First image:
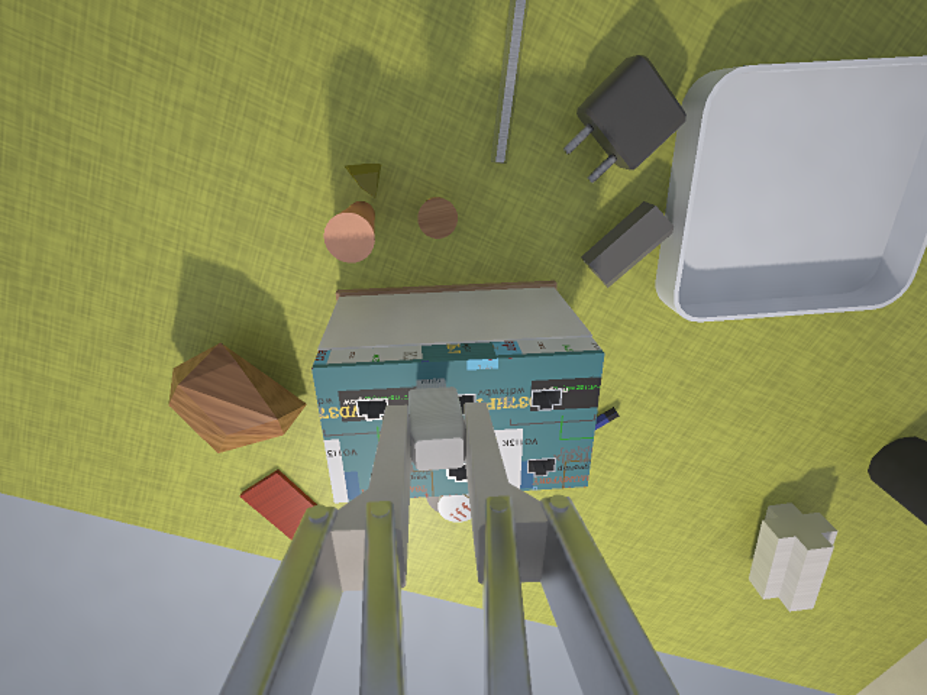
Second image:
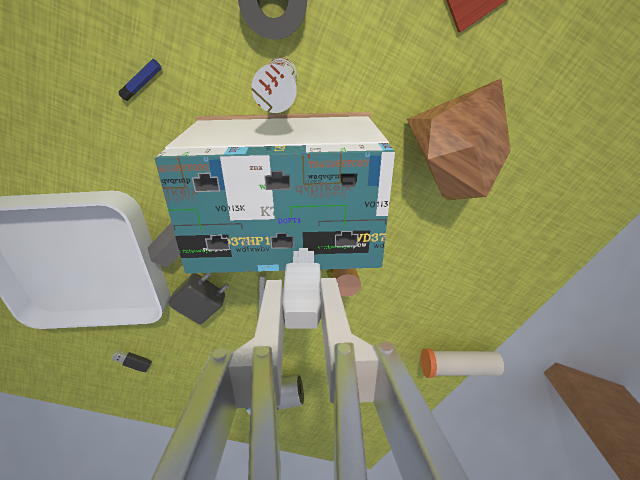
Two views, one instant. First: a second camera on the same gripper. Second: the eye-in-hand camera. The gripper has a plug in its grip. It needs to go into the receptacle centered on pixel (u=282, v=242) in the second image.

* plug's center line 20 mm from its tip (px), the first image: [433, 409]
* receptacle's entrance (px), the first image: [460, 402]
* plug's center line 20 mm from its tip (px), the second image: [302, 278]
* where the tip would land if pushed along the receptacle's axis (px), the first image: [430, 385]
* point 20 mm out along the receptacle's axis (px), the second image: [280, 262]
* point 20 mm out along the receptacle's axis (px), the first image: [464, 430]
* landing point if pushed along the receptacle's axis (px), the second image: [303, 254]
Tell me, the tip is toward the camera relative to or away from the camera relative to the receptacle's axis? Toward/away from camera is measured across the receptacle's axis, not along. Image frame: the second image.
away
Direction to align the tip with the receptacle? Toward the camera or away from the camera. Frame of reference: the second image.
toward
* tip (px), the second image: [303, 255]
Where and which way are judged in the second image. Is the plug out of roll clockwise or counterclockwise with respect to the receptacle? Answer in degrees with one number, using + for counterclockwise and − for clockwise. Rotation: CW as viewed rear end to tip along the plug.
0
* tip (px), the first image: [430, 386]
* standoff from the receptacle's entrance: 0.5 mm
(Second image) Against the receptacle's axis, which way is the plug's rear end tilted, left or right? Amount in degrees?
left, 1°
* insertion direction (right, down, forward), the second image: [-0.02, -0.53, 0.85]
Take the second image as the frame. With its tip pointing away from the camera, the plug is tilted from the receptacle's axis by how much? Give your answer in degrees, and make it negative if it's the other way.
-4
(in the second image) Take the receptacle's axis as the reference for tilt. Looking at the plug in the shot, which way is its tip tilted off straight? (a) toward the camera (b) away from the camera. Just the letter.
a
